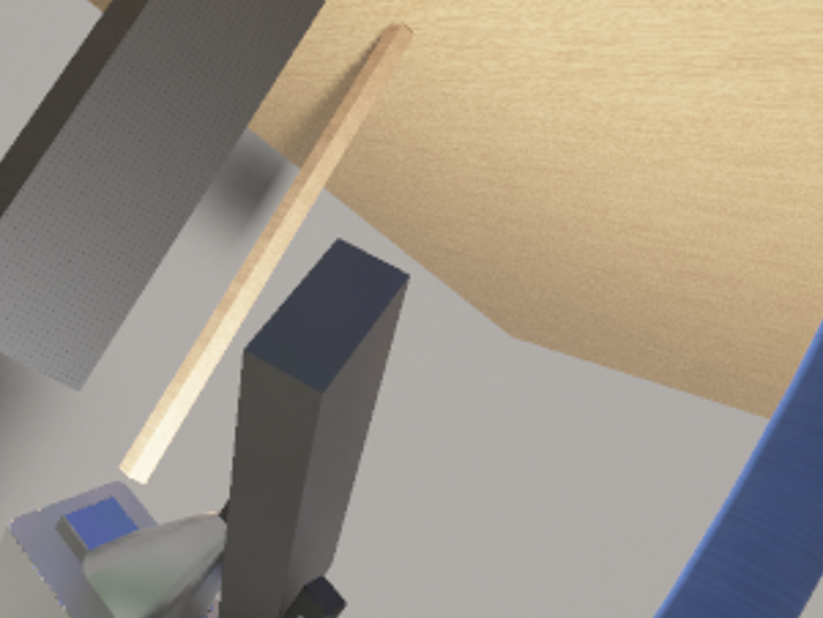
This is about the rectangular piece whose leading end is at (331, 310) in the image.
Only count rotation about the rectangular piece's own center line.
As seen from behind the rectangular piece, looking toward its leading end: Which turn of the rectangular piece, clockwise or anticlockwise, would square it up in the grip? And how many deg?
Anticlockwise, 19°
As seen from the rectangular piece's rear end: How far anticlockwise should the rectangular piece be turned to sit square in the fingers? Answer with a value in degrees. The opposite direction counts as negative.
19
